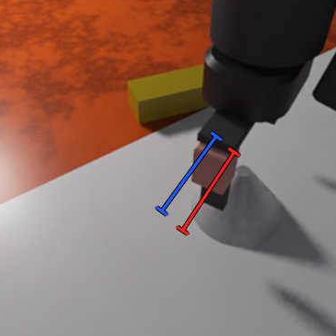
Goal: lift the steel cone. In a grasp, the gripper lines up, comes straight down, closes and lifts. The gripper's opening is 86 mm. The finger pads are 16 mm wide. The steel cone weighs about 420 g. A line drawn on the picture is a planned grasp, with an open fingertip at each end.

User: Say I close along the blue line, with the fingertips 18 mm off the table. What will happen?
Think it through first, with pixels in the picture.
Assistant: Open fingertips: [161, 211] and [216, 136]
Way in: clear.
Between the pads: nothing. They close 10 mm to the side of it.
Answer: The fingers miss it, and close on air.
